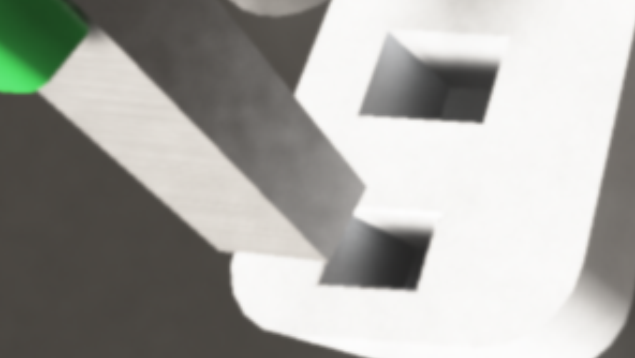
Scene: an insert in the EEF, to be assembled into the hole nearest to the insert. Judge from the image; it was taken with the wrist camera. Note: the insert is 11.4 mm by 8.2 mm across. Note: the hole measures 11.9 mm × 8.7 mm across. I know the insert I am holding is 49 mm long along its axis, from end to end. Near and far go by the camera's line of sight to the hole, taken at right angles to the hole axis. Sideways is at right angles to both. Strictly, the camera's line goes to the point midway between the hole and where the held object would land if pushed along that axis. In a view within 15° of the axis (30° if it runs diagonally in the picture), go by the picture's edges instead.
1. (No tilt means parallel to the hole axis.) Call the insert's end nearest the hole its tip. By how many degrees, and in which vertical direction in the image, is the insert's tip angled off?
12° down
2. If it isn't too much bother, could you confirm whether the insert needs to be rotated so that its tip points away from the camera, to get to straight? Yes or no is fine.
Yes
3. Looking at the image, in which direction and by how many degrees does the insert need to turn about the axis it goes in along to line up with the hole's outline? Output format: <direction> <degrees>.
counterclockwise 2
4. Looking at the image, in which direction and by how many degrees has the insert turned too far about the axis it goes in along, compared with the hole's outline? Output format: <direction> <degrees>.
clockwise 2
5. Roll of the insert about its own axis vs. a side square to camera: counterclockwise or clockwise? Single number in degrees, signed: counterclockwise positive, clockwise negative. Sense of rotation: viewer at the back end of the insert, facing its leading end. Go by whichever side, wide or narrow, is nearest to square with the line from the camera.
31
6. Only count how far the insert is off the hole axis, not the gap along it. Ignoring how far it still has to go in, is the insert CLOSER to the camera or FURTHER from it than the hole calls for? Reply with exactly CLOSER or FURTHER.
CLOSER
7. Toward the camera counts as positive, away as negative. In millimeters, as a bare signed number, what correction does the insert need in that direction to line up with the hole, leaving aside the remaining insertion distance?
-1.6
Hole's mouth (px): (378, 248)
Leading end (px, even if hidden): (298, 220)
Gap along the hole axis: 20.0 mm
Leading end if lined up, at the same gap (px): (291, 206)
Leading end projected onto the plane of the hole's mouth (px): (385, 261)
